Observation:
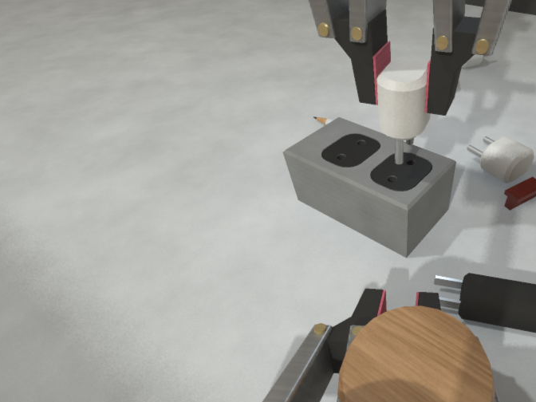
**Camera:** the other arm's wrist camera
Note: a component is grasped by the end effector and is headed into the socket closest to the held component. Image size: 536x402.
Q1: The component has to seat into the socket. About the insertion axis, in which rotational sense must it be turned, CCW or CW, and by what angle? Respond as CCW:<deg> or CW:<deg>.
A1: CW:16
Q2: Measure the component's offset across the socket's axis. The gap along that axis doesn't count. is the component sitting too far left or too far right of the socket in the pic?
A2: too far right
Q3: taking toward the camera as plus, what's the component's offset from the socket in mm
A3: -2.3 mm
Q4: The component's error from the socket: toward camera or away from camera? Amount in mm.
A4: Away from camera, 2.3 mm.
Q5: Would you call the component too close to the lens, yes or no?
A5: No
